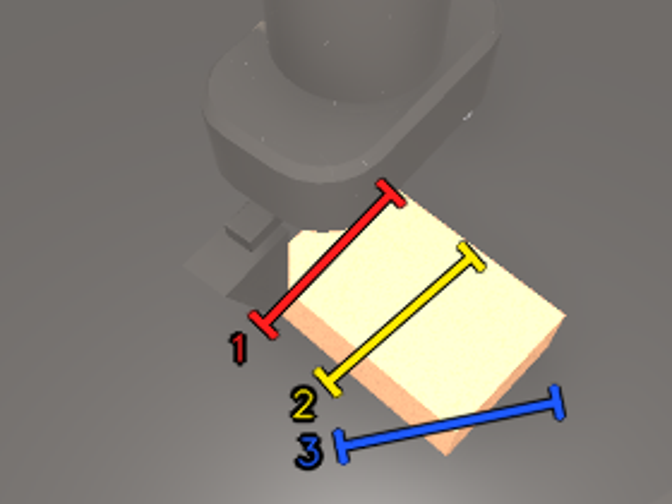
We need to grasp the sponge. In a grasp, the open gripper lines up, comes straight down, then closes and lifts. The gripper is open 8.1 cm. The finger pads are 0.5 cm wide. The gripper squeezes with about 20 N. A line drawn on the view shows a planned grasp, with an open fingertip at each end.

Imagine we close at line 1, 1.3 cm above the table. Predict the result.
It's held firmly, and lifts cleanly.
